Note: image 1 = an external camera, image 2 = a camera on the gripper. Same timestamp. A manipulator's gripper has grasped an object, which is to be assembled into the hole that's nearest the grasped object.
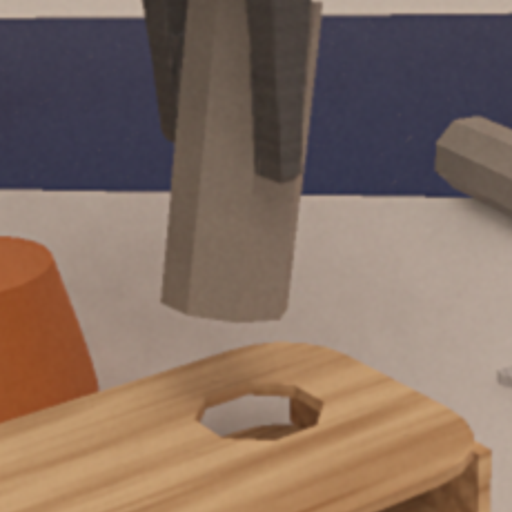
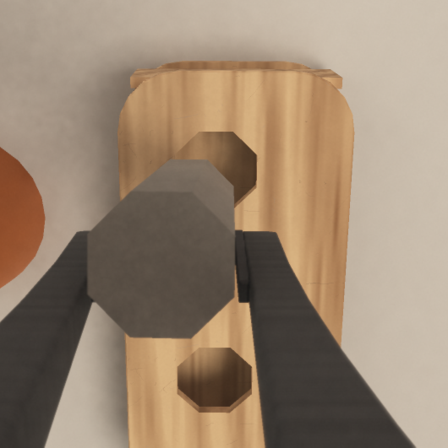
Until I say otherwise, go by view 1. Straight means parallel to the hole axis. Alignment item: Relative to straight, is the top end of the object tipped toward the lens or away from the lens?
The top end is tipped 8° away from the lens.
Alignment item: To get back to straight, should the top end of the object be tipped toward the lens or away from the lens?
The top end should be tipped 8° toward the lens.
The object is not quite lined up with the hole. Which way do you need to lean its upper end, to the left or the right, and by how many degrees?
To the left, 9°
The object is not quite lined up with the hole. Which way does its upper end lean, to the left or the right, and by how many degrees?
To the right, 9°
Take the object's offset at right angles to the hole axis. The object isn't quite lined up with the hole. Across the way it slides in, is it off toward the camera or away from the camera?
away
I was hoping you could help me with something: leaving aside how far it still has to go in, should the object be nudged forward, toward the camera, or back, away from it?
forward
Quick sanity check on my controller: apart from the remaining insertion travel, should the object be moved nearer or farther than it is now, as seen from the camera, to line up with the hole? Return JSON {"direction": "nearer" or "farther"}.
{"direction": "nearer"}
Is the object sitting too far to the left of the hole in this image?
Yes
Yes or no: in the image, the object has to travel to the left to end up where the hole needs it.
No
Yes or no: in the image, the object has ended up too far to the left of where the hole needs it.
Yes
